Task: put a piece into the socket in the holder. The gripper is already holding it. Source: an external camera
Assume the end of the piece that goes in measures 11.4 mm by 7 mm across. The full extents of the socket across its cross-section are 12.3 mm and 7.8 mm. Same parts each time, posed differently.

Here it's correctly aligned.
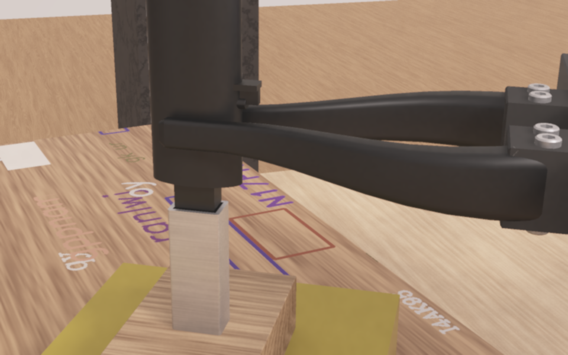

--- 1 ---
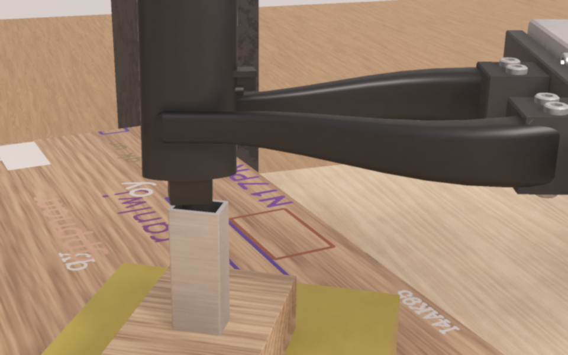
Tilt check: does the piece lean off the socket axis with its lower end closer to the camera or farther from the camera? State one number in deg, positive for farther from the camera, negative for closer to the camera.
-2

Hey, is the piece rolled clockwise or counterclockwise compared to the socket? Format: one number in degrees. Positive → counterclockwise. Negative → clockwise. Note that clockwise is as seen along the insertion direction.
+24

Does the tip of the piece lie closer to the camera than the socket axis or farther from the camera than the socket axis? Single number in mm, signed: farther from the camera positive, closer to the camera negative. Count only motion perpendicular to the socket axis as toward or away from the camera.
-4.4

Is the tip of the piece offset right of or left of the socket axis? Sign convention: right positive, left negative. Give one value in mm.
-2.2
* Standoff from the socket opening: 3.4 mm

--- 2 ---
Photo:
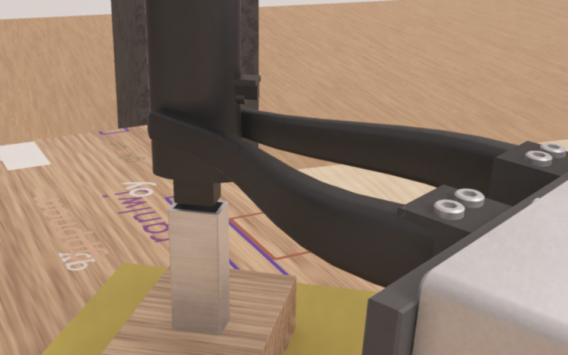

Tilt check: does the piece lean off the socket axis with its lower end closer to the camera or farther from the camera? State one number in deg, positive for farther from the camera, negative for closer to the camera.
0

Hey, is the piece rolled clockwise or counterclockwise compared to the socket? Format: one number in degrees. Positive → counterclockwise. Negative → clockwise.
0

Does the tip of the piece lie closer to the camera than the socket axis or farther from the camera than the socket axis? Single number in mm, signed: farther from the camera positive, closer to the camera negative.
+0.2

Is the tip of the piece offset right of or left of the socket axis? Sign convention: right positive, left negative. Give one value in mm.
-0.2
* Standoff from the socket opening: 1.4 mm

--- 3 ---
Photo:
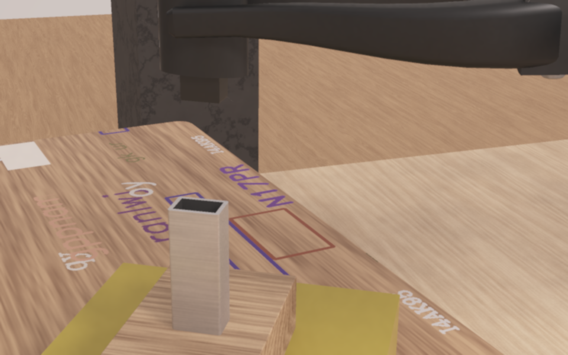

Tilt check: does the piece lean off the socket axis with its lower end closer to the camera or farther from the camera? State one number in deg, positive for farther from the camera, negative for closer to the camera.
0

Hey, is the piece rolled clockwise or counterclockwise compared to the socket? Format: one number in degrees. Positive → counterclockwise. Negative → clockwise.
-3

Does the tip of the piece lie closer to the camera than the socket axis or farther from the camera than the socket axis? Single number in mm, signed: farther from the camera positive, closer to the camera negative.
+11.1

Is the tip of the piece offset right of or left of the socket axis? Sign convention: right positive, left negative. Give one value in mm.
+2.3
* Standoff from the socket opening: 27.5 mm

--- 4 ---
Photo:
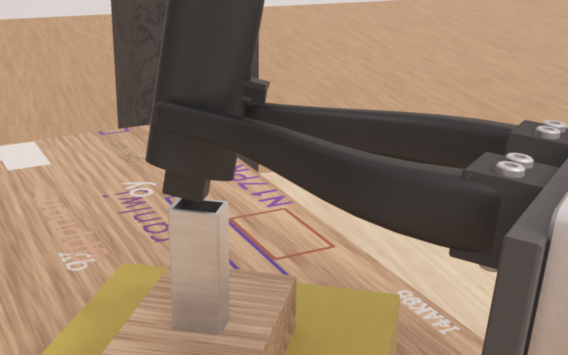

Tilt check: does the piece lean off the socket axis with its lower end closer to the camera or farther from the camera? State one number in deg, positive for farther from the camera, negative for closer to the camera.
-2

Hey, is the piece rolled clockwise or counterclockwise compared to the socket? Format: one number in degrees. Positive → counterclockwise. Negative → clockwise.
+1

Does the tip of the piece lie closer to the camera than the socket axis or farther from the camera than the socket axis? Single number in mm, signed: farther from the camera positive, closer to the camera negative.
+1.7

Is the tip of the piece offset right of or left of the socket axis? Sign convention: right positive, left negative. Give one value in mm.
-3.5
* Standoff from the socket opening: 2.6 mm

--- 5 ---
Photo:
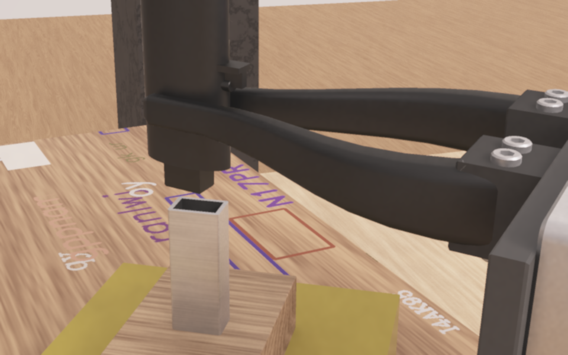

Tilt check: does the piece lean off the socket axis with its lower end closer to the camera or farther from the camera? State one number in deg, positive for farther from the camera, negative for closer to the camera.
+2

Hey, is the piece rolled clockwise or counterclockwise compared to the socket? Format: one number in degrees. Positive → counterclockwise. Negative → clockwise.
-15

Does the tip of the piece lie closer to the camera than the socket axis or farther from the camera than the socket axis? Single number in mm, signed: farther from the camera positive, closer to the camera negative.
-3.8

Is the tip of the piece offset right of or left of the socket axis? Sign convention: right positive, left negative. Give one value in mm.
-2.3
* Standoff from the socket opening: 7.4 mm

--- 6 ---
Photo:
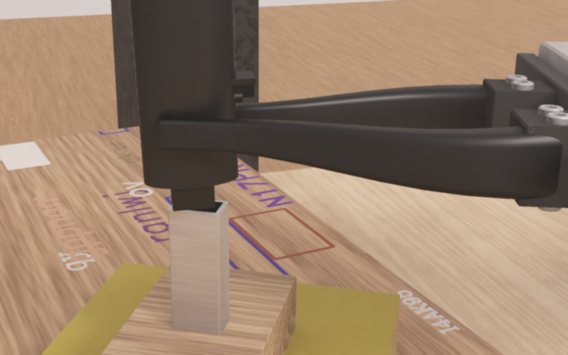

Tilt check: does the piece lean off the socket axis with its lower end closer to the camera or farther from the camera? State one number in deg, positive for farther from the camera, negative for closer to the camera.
+5

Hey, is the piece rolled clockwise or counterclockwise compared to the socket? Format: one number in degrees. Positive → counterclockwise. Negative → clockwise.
+23

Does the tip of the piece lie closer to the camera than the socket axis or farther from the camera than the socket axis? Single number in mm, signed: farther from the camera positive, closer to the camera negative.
-4.0

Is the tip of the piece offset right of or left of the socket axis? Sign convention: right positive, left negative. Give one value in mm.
-1.5
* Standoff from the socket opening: 2.2 mm

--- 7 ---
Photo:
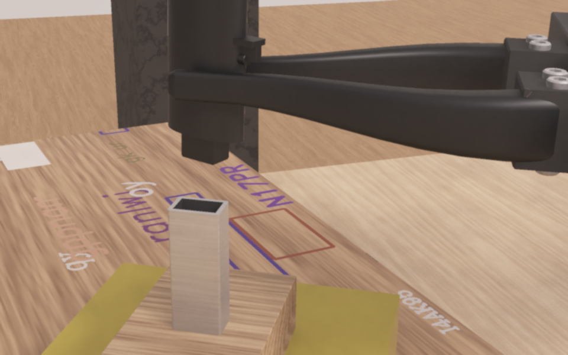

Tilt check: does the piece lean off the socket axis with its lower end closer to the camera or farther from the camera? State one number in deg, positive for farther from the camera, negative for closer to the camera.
0

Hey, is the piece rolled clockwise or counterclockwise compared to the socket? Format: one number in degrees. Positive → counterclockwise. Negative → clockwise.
-22

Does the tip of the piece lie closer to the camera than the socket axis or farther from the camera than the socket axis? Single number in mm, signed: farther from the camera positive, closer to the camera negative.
+7.0

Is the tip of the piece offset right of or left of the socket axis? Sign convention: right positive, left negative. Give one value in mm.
+2.2
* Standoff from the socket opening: 11.5 mm
